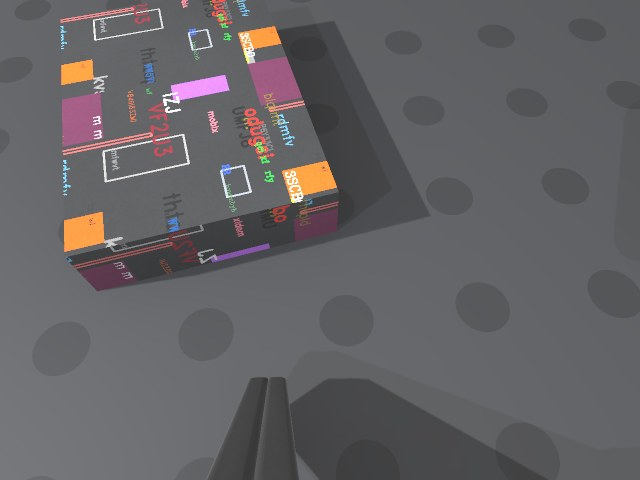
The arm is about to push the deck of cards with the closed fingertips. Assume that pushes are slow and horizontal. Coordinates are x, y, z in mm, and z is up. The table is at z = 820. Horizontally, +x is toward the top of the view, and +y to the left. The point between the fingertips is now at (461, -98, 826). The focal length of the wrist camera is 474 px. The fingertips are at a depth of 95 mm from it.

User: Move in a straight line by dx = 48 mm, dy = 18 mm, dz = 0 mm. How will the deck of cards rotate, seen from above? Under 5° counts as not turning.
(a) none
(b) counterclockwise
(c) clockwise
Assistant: a

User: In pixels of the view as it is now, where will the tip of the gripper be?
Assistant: (210, 200)

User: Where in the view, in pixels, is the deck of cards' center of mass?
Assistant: (188, 117)

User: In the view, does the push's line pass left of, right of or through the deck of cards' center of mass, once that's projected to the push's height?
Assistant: Through it
